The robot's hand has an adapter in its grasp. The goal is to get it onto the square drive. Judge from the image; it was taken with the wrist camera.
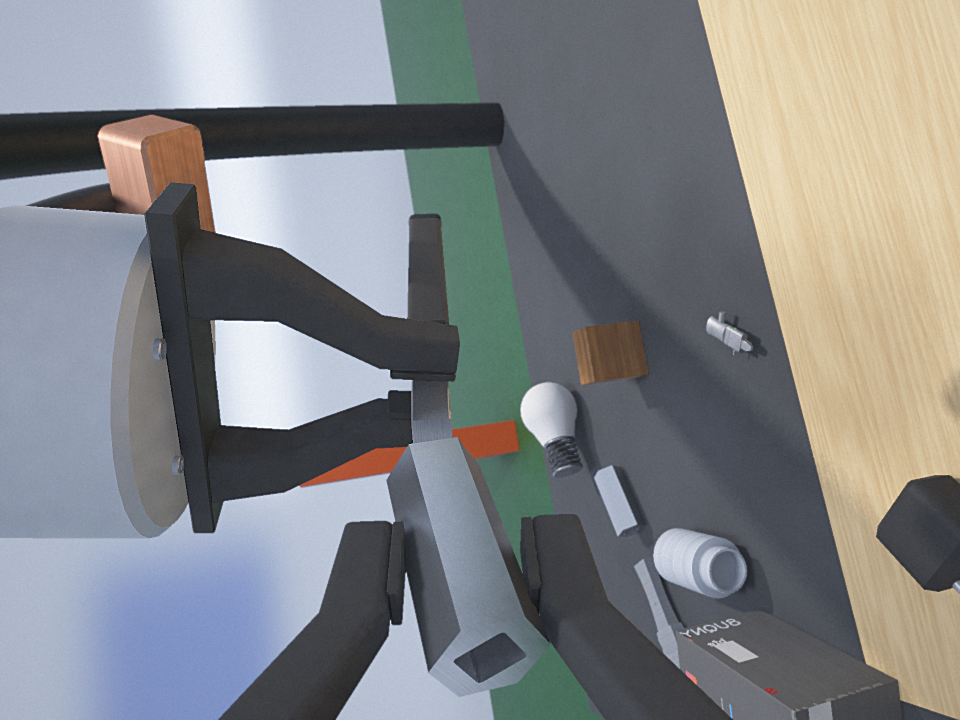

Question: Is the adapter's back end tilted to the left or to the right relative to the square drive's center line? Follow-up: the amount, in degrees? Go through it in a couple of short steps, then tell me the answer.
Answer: Leading end at (433, 471)
30 mm back along its center line: (465, 577)
If it were straight, that would be at (436, 582)
The difference has a component of 29.2 px to the right
At about 5.33 px/mm, that's 29.2 / 5.33 = 5.5 mm
Its back end leans asin(5.5 / 30) = 11° that way, so its leading end points to the left
Answer: right, 11°

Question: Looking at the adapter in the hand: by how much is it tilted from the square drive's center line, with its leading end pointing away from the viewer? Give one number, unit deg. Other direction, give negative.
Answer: 1

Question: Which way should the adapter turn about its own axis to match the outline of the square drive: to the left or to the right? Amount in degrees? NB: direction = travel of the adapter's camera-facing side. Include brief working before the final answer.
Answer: Across its leading end, its midline runs from (398, 492) to (468, 450)
Matched to the square drive, that would run from (392, 479) to (473, 464)
So it's rolled about 27° to the left
Answer: right, 27°

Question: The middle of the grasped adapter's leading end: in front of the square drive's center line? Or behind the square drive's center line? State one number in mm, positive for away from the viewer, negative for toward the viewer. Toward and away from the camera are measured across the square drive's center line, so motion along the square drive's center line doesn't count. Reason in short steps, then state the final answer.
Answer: Leading end at (433, 471), square drive at (432, 434)
Gap along the axis ≈ 12.7 mm
Pushed straight on, it lands at (432, 434)
Its miss has a component of 0.0 px toward the viewer
Scale that way ≈ 3.19 px/mm
Offset = 0.0 / 3.19 = 0.0 mm
Answer: 0.0

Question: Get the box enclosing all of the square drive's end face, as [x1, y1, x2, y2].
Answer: [411, 418, 452, 450]

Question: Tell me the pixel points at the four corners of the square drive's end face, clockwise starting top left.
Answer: (411, 420), (451, 418), (452, 448), (413, 450)

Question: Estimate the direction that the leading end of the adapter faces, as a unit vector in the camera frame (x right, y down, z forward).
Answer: [-0.26, -0.53, 0.81]
